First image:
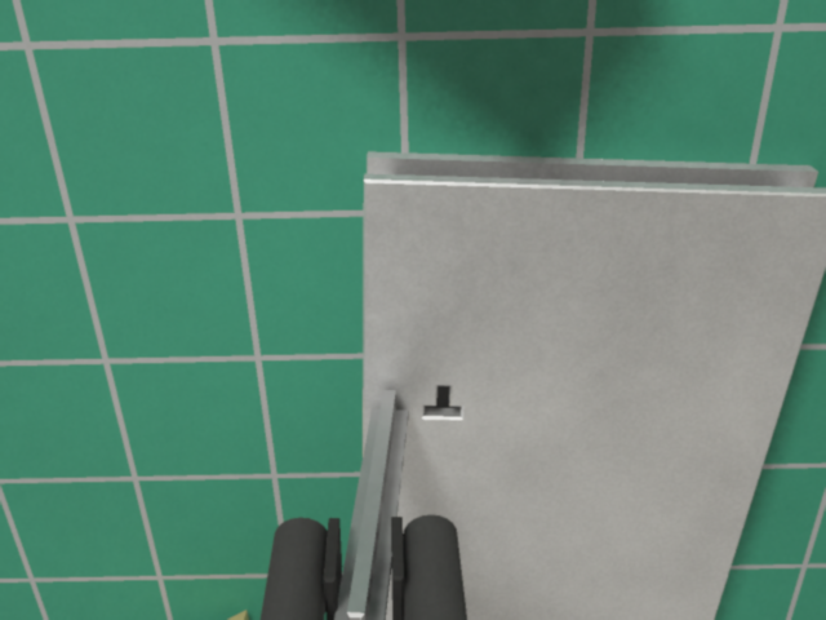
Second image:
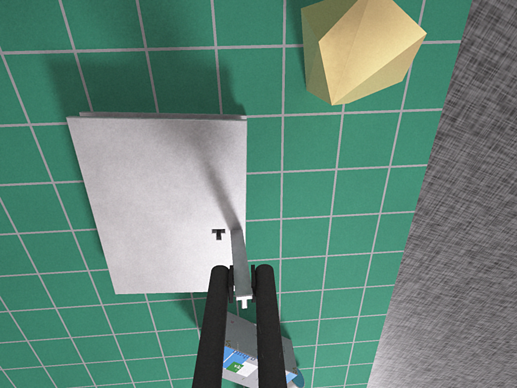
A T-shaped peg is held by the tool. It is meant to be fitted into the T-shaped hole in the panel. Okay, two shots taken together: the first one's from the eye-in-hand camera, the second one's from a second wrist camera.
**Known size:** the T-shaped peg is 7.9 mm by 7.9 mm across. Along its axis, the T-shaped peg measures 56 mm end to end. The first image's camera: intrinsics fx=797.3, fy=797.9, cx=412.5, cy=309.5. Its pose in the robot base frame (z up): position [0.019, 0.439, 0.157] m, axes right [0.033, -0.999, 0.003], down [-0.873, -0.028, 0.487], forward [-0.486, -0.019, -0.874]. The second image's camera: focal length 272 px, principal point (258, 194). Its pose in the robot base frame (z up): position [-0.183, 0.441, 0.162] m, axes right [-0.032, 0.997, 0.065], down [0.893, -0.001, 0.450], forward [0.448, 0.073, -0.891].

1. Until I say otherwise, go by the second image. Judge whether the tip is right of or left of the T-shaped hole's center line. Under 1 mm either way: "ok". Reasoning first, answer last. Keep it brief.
Tip at (236, 234), T-shaped hole at (218, 234)
Gap along the axis ≈ 0.6 mm
Pushed straight in, it lands at (236, 234)
Its miss has a component of 18.0 px right
Scale that way ≈ 1.57 px/mm
Offset = 18.0 / 1.57 = 11.5 mm
Answer: right
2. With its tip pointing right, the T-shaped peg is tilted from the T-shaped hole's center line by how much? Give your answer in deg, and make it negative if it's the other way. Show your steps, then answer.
Tip at (236, 234)
50 mm back along its center line: (243, 292)
If it were straight, that would be at (235, 296)
The difference has a component of 6.9 px right
At about 2.11 px/mm, that's 6.9 / 2.11 = 3.3 mm
Its rear end leans asin(3.3 / 50) = 4° that way, so its tip points left
Answer: -4
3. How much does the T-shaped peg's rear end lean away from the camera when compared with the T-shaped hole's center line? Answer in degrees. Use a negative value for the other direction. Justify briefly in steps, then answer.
Tip at (236, 234)
50 mm back along its center line: (243, 292)
If it were straight, that would be at (235, 296)
The difference has a component of 4.1 px towards the camera
At about 1.55 px/mm, that's 4.1 / 1.55 = 2.6 mm
Its rear end leans asin(2.6 / 50) = 3° that way, so its tip points away from the camera
Answer: -3
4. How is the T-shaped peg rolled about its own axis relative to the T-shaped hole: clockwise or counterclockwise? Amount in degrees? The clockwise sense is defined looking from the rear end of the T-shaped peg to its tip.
2° counterclockwise
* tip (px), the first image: (389, 403)
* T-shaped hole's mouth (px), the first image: (443, 402)
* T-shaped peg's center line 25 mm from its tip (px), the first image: (377, 486)
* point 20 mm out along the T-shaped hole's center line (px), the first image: (447, 463)
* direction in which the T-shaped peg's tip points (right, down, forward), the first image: [0.07, -0.53, 0.85]
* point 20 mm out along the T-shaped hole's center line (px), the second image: (216, 255)
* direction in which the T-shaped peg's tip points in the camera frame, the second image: [-0.14, -0.40, 0.90]
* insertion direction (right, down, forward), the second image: [-0.07, -0.45, 0.89]
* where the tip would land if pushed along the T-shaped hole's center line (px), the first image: (390, 401)
